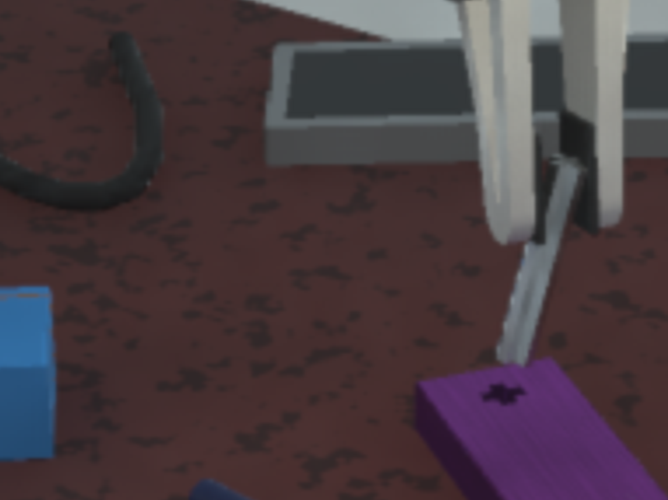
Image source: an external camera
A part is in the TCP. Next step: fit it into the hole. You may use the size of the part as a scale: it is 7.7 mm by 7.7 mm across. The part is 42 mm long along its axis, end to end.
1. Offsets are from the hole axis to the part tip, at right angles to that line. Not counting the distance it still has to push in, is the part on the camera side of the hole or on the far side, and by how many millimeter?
On the camera side, 5.5 mm.
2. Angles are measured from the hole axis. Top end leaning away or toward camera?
away
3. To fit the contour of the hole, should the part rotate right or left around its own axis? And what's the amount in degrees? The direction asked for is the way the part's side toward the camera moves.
Can't tell exactly from this view: somewhere between 39° left and 2° right. A closer look or another angle would help.
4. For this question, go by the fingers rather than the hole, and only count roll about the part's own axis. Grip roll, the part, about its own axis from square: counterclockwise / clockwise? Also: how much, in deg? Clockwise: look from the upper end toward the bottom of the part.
Can't tell exactly from this view: somewhere between 14° counterclockwise and 56° counterclockwise. A closer look or another angle would help.
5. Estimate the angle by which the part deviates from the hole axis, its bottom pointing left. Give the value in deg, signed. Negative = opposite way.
+13
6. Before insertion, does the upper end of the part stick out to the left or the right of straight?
right
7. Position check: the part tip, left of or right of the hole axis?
Right
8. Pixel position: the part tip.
[514, 358]
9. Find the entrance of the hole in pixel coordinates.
[502, 394]
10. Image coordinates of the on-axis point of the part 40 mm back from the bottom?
[566, 169]
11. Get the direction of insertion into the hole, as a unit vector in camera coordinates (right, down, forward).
[0.09, 0.83, 0.56]
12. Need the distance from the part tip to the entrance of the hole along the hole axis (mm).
11.1 mm
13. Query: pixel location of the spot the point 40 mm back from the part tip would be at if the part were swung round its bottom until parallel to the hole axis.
[517, 171]
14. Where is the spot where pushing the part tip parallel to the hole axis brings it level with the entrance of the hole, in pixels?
[513, 407]
